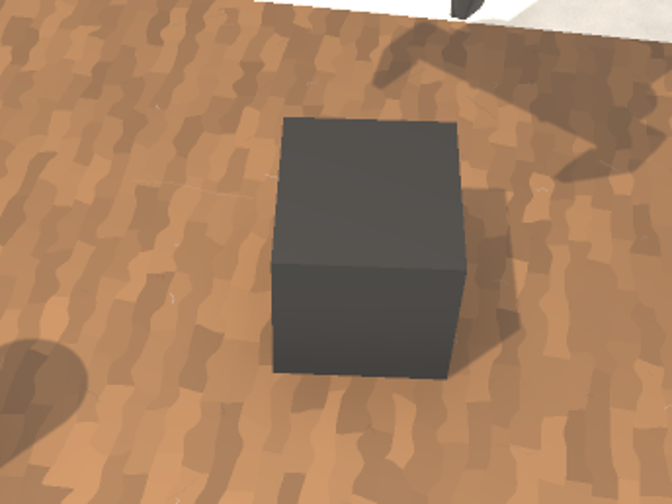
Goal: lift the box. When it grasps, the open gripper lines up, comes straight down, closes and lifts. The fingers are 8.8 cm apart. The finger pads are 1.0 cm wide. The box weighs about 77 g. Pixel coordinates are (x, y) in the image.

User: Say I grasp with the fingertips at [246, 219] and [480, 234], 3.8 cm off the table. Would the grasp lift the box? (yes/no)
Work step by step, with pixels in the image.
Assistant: Way in: clear.
The fingers overlap it by 2.2 cm from their tips.
Width at the pads: 6.5 cm
Once gripped, the pads press on it head-on.
Weight: about 77 g
Center of mass: [364, 247], 0.3 cm horizontally from the middle of where it's gripped
The pads can hold that.
Answer: yes
